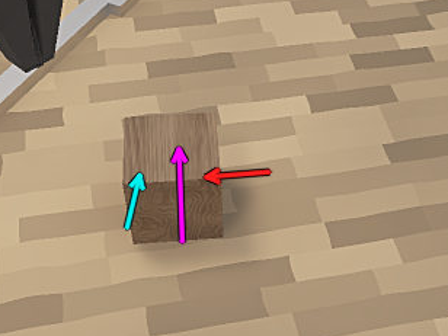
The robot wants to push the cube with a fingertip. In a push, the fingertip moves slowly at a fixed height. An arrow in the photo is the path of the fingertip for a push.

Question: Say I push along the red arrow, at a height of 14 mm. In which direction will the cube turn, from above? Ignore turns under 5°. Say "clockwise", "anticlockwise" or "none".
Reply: anticlockwise
